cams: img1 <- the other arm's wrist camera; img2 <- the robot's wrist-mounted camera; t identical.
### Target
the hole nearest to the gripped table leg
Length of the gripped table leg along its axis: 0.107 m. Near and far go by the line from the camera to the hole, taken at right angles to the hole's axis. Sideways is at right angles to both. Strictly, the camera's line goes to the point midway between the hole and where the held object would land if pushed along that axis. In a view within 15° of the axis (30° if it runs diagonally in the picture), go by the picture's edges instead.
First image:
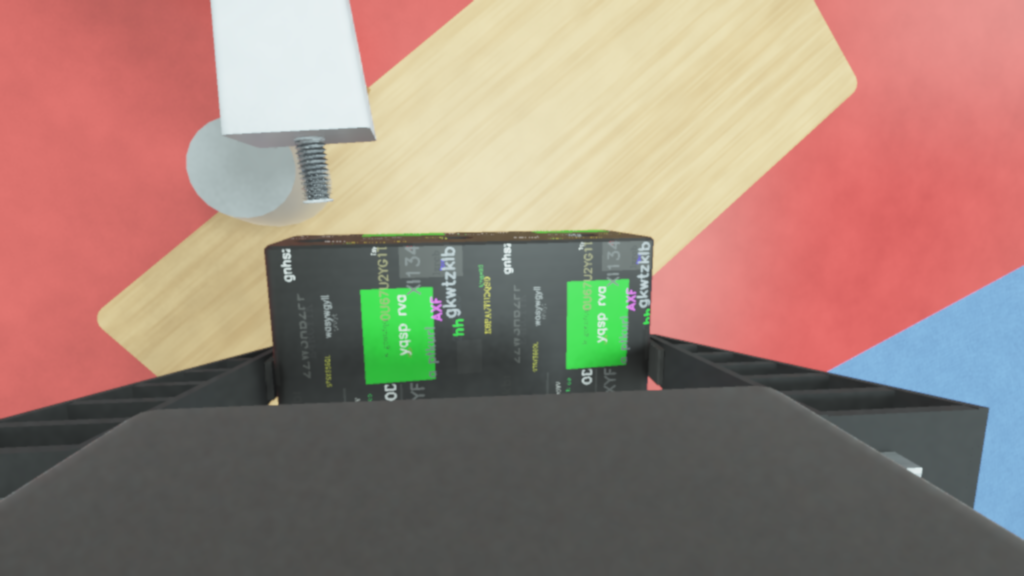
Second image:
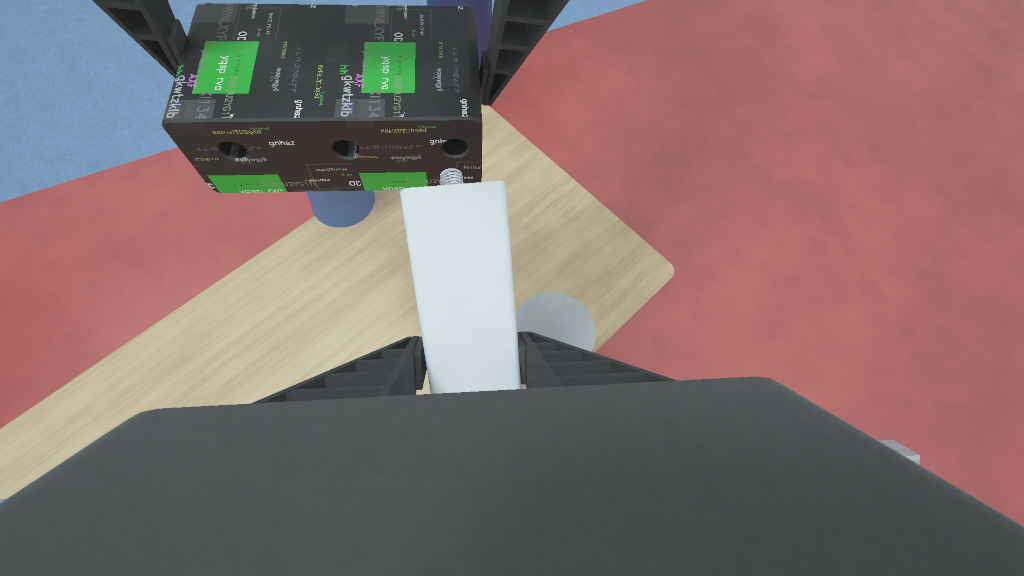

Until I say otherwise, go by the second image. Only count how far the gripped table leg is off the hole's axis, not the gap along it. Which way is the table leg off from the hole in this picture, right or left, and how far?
Left, 1.6 mm
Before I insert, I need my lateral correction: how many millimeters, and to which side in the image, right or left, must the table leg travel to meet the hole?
1.6 mm, right
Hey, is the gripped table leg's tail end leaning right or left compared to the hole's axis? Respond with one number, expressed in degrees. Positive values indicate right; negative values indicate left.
+4
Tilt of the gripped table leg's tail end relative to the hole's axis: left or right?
right
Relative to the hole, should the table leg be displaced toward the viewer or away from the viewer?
Toward the viewer
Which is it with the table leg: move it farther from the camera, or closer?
Move it closer to the camera, 1.8 mm.
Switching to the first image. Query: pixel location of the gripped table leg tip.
(318, 202)
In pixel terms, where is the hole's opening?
(313, 240)
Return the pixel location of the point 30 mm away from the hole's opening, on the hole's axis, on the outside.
(304, 122)
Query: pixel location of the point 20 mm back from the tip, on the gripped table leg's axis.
(307, 124)
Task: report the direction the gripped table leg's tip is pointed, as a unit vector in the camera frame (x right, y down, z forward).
[0.08, 0.98, 0.19]
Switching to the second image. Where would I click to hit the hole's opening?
(454, 148)
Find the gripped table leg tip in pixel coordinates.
(450, 175)
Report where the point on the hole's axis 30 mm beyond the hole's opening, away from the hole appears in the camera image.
(456, 220)
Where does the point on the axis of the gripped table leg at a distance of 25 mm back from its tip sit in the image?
(458, 236)
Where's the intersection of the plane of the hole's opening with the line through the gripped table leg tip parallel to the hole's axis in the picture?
(450, 152)
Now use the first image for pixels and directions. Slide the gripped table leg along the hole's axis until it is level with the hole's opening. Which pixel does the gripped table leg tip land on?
(321, 240)
